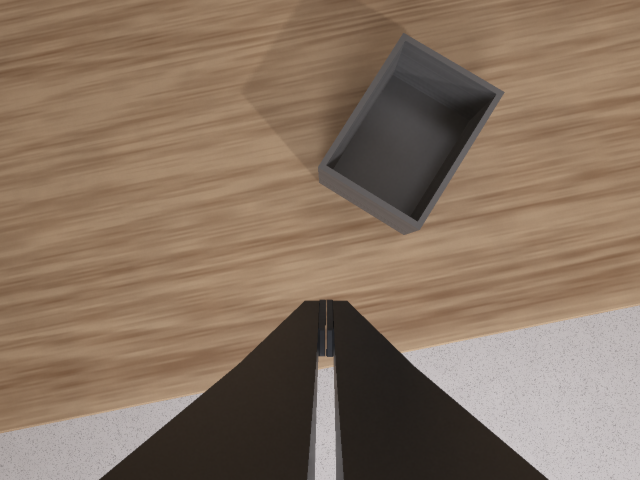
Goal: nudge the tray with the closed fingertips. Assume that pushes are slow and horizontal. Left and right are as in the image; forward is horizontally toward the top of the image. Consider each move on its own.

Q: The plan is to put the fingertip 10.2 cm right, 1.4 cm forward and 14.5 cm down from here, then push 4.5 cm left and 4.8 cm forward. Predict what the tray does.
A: It slides, and turns clockwise by about 15° (seen from above).

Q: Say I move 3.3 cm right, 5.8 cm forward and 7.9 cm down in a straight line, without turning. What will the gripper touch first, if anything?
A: Nothing

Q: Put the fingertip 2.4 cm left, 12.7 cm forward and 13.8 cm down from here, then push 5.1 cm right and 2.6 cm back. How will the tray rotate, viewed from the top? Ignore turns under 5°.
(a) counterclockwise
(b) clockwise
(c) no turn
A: a
